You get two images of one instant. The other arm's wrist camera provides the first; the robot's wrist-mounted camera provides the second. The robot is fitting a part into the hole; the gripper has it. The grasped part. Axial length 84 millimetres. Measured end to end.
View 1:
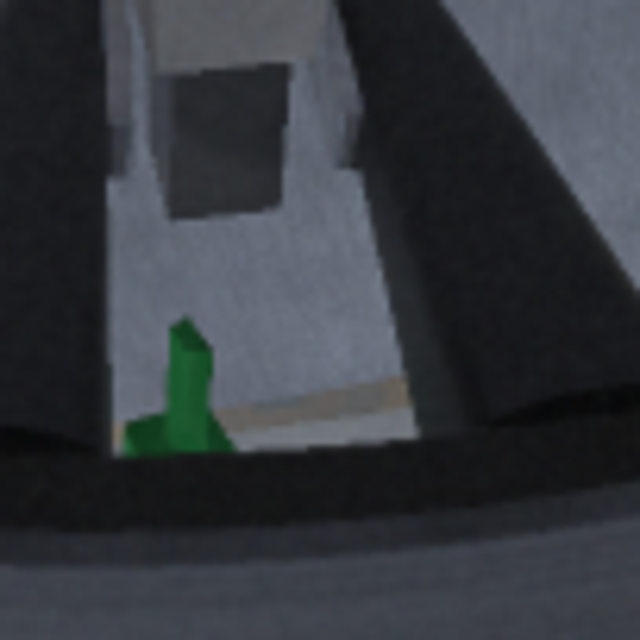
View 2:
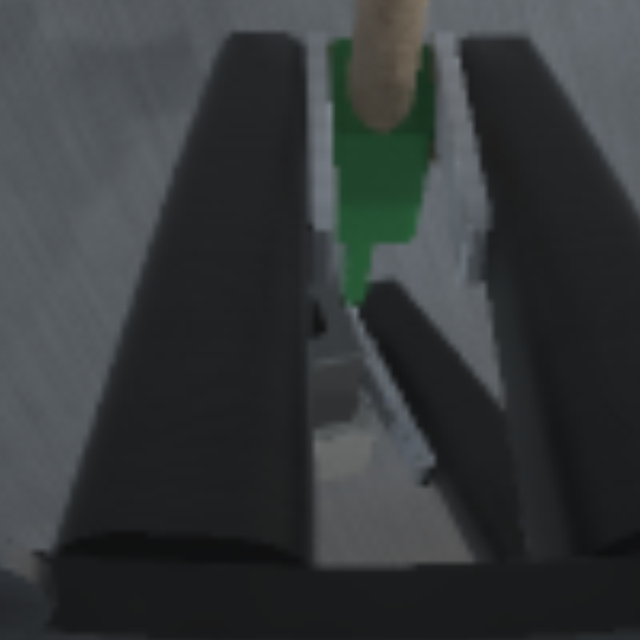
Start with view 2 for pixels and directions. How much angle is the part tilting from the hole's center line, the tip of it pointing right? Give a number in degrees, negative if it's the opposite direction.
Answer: 0

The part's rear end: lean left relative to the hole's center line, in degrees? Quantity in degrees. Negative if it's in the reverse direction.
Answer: 0

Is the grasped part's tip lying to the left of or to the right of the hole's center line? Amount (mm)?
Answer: Right, 3 mm

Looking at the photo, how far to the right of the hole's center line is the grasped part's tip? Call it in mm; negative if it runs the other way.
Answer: 3

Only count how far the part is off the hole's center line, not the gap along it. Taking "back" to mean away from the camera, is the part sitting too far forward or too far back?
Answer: too far forward

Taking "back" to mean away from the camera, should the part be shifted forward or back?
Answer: back

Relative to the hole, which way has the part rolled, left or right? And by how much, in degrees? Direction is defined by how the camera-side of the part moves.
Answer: Unclear from this view: probably between 38° left and 6° left. A closer look or another angle would help.

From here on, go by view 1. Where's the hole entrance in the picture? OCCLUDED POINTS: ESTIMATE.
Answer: [210, 175]

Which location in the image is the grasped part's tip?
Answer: [189, 336]

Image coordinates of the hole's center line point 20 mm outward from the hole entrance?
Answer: [200, 366]

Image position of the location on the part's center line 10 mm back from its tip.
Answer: [185, 423]

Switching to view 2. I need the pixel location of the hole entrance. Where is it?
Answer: [308, 316]

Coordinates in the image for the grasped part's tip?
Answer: [353, 285]

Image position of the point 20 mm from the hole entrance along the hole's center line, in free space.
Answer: [320, 192]

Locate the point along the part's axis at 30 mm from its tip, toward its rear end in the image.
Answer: [385, 51]

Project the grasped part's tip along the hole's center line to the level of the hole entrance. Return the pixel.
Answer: [343, 352]

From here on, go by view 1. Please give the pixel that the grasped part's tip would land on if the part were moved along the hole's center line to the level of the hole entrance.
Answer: [195, 216]

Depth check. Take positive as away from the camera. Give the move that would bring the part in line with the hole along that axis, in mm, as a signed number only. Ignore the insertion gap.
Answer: +5
